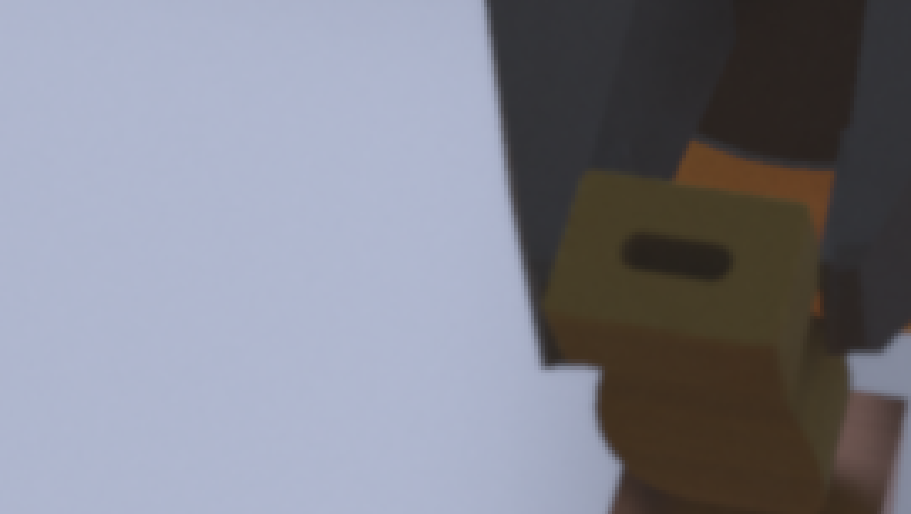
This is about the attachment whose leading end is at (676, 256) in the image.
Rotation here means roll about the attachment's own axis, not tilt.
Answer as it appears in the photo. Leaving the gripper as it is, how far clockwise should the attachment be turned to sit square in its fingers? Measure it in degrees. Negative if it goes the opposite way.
-13
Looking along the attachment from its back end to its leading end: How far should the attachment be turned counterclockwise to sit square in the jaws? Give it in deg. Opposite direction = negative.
-13
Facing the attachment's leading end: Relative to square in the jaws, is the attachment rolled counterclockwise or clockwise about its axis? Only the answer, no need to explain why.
clockwise
